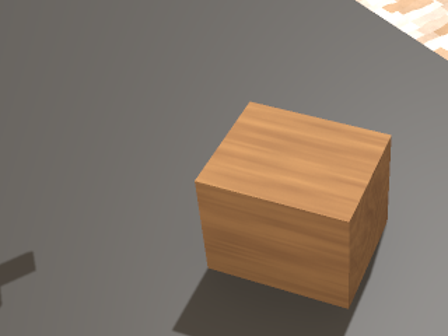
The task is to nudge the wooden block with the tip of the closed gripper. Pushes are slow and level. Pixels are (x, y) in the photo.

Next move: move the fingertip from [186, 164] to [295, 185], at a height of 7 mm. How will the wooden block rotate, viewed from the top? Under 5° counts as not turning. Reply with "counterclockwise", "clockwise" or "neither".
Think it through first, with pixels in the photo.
In the photo, it goes mostly right.
The center of mass is at [298, 202]. Projected to the push's height, it's at [299, 234].
The push's line passes above the center of mass.
Pushing right, above the center of mass, turns it clockwise.
Answer: clockwise
